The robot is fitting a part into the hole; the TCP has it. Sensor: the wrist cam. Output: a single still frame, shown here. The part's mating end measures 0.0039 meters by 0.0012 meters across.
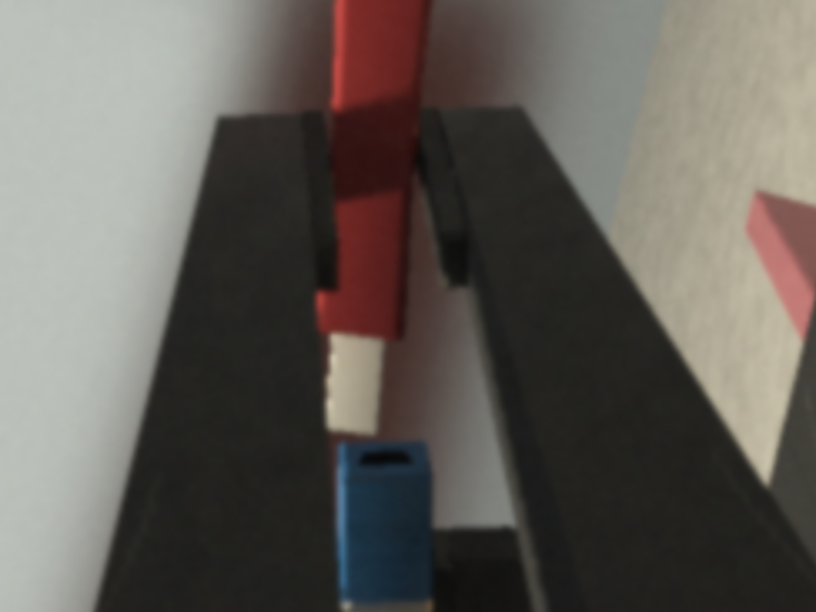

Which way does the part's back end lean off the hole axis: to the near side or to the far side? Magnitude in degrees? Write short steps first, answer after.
Tip at (352, 426)
30 mm back along its center line: (379, 76)
If it were straight, that would be at (350, 76)
The difference has a component of 1.4 px to the far side
At about 6.63 px/mm, that's 1.4 / 6.63 = 0.2 mm
Its back end leans asin(0.2 / 30) = 0° that way
Answer: 0 deg
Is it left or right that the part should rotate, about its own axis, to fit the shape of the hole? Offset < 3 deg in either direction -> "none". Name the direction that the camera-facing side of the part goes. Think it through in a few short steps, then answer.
Across its tip, its midline runs from (327, 423) to (376, 429)
Matched to the hole, that would run from (327, 425) to (376, 427)
So it's rolled about 8° left
Answer: Right
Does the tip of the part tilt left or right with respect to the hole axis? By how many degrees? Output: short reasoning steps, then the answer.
Tip at (352, 426)
30 mm back along its center line: (379, 76)
If it were straight, that would be at (350, 76)
The difference has a component of 29.0 px right
At about 13.57 px/mm, that's 29.0 / 13.57 = 2.1 mm
Its back end leans asin(2.1 / 30) = 4° that way, so its tip points left
Answer: Left, 4 deg
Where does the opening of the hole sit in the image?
(385, 458)
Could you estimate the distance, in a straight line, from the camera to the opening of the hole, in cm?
14.0 cm
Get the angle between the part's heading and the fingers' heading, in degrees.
87 deg
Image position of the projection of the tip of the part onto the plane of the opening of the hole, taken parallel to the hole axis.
(352, 460)
